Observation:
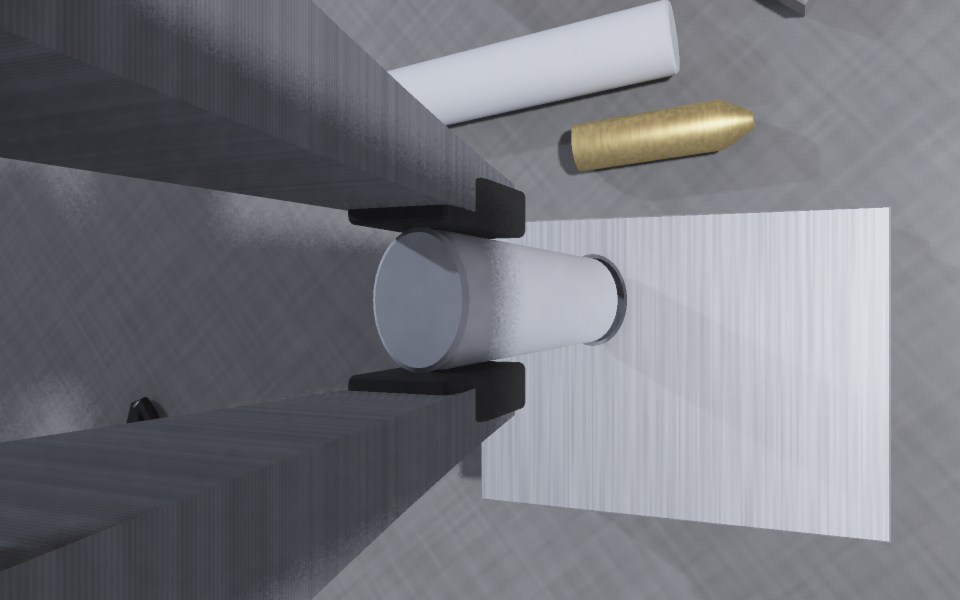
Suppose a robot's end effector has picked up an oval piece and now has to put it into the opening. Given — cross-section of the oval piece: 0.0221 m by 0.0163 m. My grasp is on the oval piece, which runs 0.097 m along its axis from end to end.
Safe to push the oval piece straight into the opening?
Yes. It's lined up and straight, so push it straight in.

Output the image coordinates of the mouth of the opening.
[592, 300]

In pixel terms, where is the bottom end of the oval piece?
[587, 299]

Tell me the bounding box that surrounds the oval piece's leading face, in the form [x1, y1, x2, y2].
[561, 261, 614, 338]

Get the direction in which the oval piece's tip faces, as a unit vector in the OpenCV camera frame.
[0.39, 0.00, 0.92]

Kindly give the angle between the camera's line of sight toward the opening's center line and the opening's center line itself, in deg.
15 deg

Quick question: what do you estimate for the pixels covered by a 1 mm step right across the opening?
3.6

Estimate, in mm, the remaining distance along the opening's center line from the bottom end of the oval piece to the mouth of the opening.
Can't tell exactly from nearly end-on: about 0 to 8 mm. A look from the side would help.

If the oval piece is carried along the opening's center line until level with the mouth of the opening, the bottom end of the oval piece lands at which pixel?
[592, 300]

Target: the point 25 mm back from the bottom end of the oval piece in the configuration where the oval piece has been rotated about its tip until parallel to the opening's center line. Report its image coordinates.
[559, 299]

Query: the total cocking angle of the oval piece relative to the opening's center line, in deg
0 deg
